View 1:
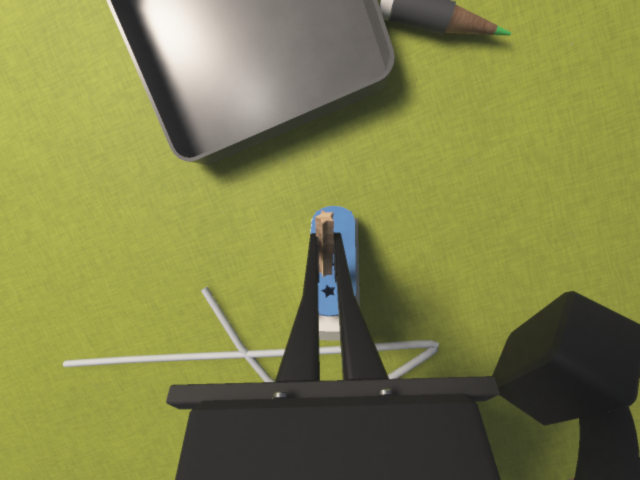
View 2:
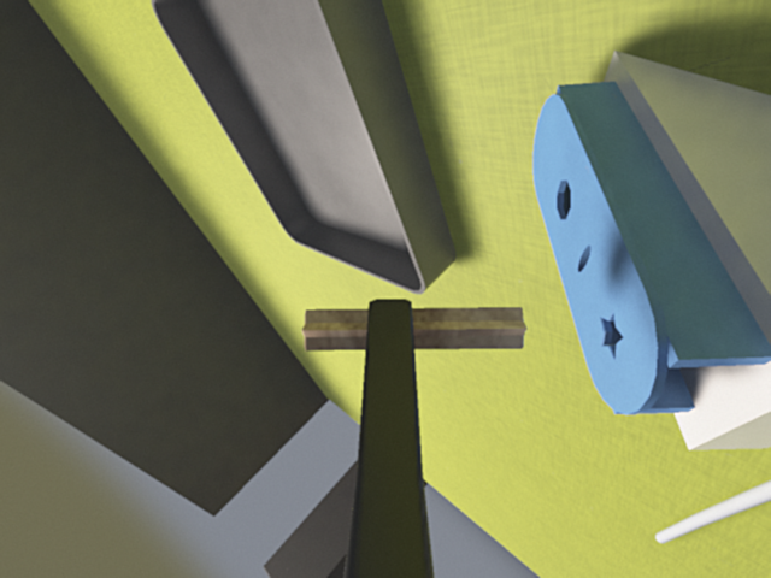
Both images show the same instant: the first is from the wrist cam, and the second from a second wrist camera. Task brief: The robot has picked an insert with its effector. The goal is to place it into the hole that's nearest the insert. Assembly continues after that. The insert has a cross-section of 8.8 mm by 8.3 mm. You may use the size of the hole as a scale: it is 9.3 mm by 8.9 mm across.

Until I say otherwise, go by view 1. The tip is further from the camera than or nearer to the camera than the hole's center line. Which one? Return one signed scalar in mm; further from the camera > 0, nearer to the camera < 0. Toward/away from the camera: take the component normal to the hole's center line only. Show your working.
View 1: tip at (325, 271), hole at (329, 290)
View 2: tip at (521, 327), hole at (610, 333)
Let g be the gap along the axis, d the offset away from view 1's camera, and s the offset to the right in view 1
s ≈ -1.0 mm
In view 1 it looks 10.9 mm out along the axis: 0.48 g + 0.88 d = 10.9
In view 2 it looks 16.5 mm out along the axis: 0.91 g + 0.23 d - 0.34 s = 16.5
Solving: g = 17.0 mm, d = 3.1 mm
=> 3.1
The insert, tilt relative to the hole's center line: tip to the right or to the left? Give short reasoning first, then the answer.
Tip at (325, 271)
30 mm back along its center line: (325, 238)
If it were straight, that would be at (322, 238)
The difference has a component of 3.0 px to the right
At about 2.04 px/mm, that's 3.0 / 2.04 = 1.5 mm
Its tail end leans asin(1.5 / 30) = 3° that way, so its tip points to the left
=> left
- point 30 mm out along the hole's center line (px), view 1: (326, 263)
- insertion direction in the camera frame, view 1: [0.07, 0.62, 0.78]
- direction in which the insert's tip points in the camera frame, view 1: [0.02, 0.62, 0.79]
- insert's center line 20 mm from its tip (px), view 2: (427, 328)
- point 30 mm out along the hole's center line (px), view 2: (462, 339)
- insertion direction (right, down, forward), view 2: [1.00, -0.04, -0.05]
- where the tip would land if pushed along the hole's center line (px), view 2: (603, 324)
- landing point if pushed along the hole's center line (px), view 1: (327, 286)
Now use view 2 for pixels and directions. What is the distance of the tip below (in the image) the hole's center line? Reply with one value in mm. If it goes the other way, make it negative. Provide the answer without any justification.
-2.0
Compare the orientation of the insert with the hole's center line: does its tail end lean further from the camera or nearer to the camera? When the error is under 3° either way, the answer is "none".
none
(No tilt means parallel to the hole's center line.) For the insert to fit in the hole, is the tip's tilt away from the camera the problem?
Yes
